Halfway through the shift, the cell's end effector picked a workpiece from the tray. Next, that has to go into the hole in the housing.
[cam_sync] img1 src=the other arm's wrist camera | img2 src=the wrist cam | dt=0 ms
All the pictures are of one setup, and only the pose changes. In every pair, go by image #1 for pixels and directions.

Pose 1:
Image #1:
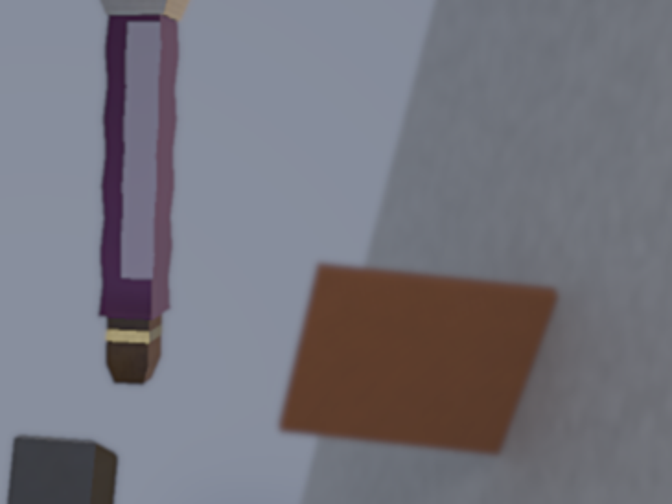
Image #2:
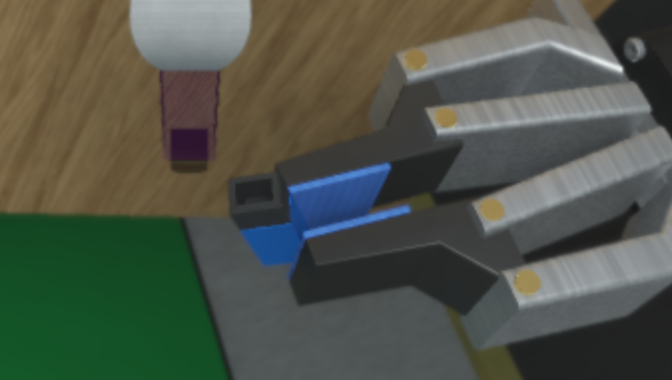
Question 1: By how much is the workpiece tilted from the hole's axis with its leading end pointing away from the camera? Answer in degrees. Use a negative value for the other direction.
18

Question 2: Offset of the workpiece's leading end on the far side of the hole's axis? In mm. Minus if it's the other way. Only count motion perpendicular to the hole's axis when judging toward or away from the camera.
9.0

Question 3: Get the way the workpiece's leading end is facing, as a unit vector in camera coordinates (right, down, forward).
[-0.01, 0.98, 0.21]

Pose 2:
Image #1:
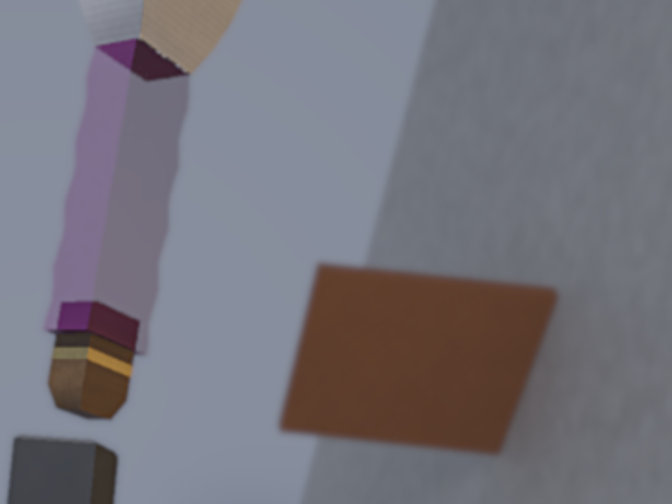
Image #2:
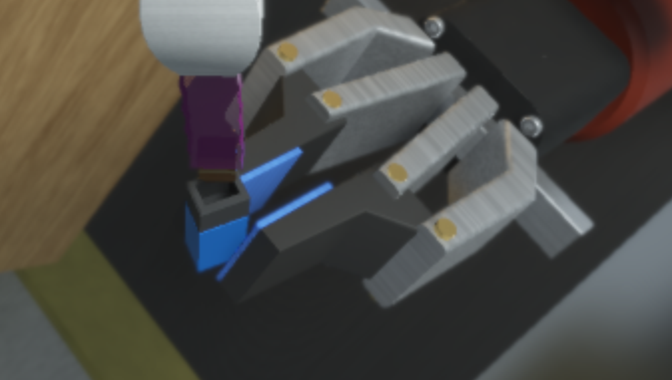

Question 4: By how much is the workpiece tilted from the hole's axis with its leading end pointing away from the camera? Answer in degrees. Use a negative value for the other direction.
-2

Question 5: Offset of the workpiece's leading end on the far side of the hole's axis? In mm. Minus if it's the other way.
-1.0

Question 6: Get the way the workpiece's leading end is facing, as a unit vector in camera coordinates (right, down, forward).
[-0.17, 0.98, -0.14]
